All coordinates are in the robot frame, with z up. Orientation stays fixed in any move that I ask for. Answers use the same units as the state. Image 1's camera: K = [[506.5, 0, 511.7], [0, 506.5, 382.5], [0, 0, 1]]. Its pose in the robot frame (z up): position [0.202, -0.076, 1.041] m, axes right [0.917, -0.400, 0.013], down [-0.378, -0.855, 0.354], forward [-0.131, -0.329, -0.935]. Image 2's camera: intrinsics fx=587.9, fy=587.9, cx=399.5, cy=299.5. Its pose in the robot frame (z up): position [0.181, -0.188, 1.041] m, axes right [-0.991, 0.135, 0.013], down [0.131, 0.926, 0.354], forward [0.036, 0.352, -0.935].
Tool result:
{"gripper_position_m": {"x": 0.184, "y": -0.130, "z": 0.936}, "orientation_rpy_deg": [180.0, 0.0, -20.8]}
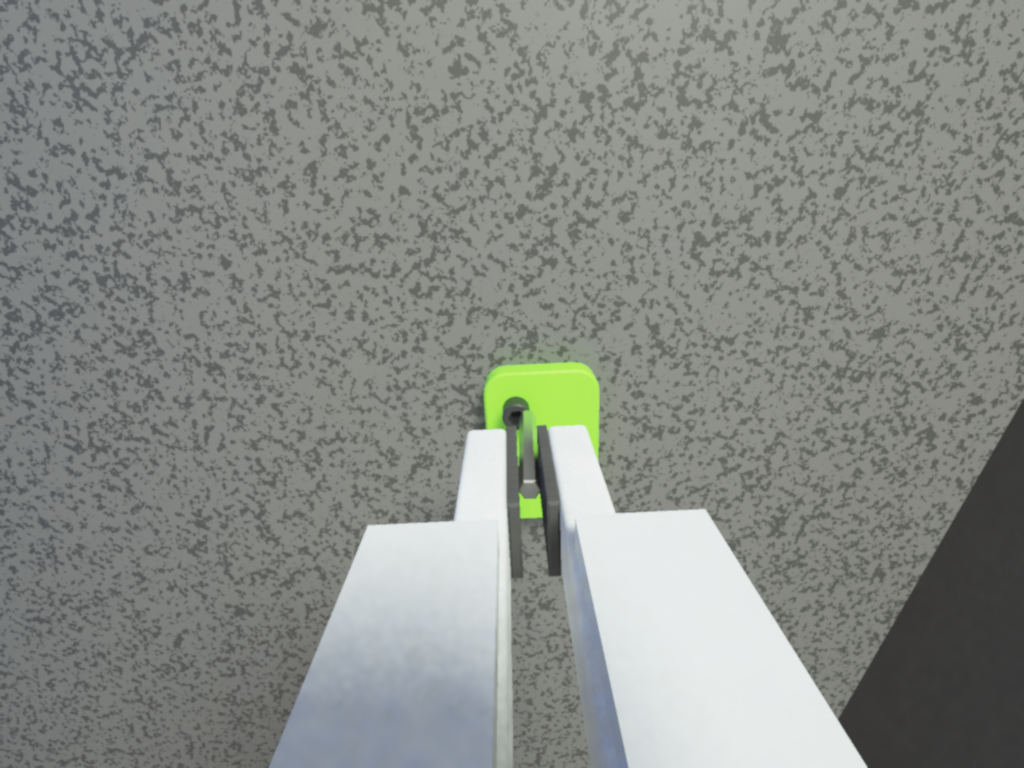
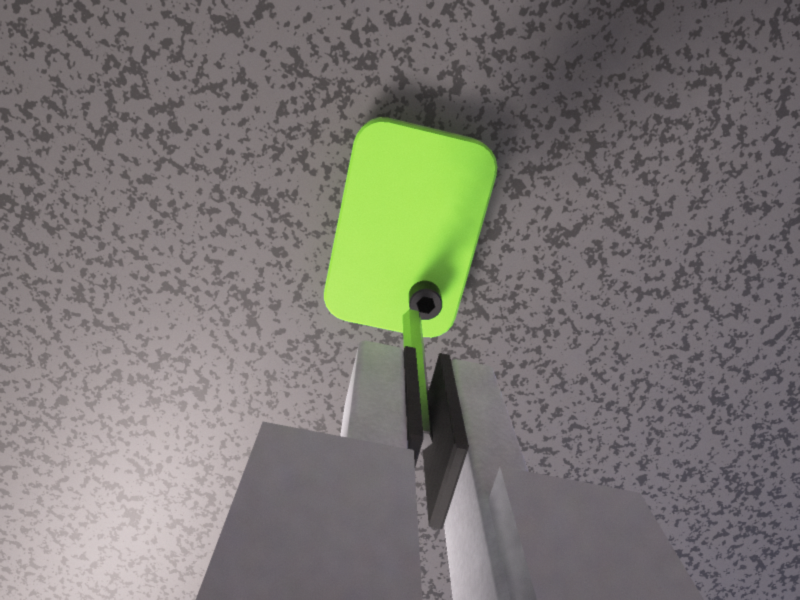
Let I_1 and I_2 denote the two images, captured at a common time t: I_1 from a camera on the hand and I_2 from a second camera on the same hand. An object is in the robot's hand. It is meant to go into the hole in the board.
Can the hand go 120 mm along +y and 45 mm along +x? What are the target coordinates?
{"x": 0.229, "y": -0.010, "z": 0.936}
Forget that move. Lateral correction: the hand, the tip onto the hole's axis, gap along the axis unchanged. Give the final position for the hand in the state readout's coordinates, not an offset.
{"x": 0.180, "y": -0.131, "z": 0.936}
